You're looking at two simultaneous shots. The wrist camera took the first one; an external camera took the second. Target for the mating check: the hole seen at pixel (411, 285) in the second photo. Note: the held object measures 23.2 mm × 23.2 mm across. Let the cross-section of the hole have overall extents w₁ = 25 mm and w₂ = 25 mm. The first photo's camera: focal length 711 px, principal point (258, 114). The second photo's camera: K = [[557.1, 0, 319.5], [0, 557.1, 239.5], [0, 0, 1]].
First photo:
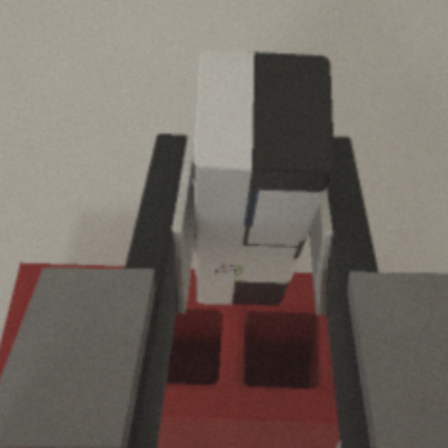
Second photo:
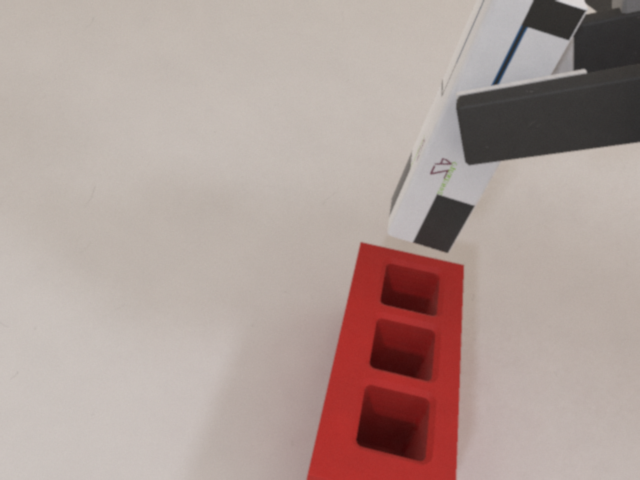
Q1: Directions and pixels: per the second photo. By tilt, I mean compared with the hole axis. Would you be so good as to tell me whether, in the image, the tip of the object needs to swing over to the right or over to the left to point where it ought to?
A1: It needs to swing 6.8° over to the right.
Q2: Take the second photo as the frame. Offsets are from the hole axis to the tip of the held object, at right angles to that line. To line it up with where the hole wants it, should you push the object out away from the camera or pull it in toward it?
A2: Push out
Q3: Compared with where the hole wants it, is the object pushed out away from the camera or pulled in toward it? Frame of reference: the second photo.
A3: Pulled in
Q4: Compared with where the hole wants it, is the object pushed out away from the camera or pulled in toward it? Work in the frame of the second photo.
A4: Pulled in
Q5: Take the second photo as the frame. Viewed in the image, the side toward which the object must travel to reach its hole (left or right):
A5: Right
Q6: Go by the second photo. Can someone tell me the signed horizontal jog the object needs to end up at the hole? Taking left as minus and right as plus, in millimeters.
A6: +5 mm
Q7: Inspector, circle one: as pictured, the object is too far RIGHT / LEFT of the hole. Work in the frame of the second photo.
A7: Left
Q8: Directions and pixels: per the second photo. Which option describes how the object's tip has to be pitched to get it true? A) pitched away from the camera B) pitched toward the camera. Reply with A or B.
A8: A
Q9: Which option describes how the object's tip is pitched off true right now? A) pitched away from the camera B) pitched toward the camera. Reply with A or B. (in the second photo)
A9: B
